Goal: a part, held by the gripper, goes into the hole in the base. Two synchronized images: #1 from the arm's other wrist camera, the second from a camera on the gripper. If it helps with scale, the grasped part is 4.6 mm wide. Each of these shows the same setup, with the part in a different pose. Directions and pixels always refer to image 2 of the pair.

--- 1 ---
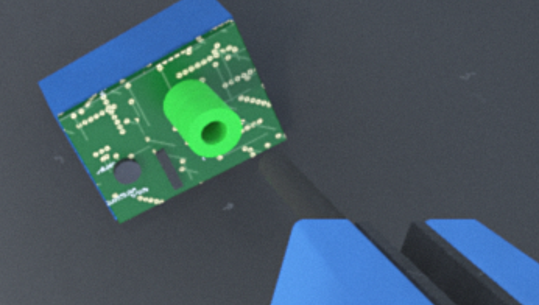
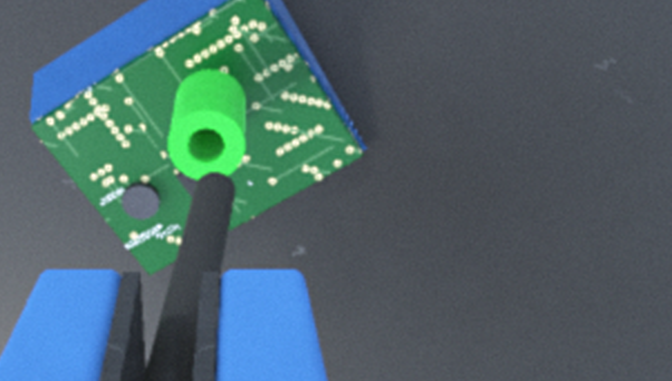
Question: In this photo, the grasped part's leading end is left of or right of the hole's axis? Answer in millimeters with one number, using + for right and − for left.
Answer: 1.6

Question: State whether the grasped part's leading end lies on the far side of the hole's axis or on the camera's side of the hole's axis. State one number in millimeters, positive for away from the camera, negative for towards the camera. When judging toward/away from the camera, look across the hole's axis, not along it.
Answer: -3.4

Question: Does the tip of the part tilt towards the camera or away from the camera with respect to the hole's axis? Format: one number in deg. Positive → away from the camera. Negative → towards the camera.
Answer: 2

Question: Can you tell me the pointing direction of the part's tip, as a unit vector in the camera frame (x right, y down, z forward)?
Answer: [0.06, -0.44, 0.90]

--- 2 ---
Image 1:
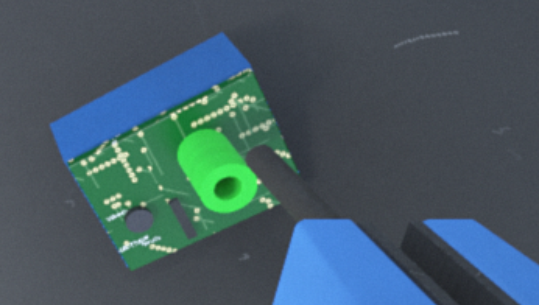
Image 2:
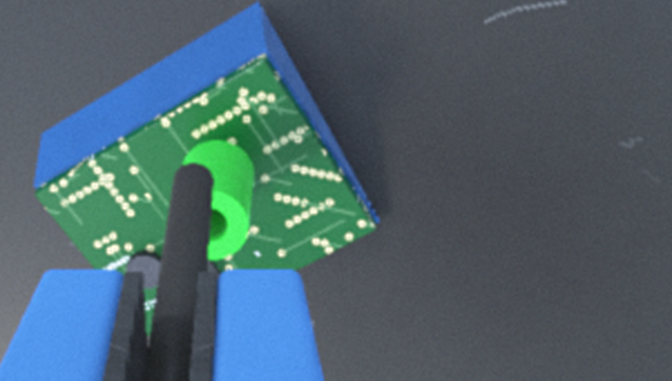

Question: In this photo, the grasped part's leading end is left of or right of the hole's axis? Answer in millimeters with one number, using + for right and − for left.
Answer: -2.8

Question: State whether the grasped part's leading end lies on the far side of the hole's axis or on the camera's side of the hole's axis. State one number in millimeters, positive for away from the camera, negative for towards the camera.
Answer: -11.0

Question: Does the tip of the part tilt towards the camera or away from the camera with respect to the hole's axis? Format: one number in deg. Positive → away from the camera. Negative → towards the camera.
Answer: 1

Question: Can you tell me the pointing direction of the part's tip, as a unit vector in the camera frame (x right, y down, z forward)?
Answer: [0.00, -0.47, 0.88]
